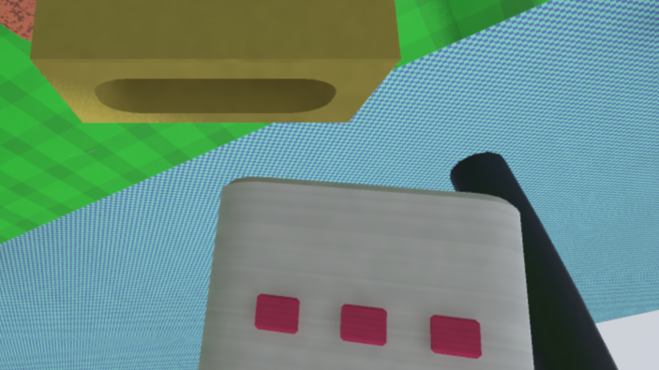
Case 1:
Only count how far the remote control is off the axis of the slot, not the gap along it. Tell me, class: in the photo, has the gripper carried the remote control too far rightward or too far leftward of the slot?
It has carried it too far rightward.

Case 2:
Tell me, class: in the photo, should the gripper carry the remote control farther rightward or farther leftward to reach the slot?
It should carry it farther leftward.

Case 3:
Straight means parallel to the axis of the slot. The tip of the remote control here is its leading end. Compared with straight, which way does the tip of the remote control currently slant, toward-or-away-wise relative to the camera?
Away from the camera

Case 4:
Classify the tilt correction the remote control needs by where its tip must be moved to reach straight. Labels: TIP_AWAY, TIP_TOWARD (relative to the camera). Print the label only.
TIP_TOWARD

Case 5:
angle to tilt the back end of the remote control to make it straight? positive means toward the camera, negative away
-6.8°

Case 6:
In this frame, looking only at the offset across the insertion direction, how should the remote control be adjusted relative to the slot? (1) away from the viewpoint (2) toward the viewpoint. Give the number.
1

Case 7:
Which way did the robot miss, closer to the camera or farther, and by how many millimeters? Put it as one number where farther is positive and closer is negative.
-7 mm

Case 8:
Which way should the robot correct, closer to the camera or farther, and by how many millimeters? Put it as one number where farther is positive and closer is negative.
+7 mm

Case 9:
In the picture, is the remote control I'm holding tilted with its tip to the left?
No
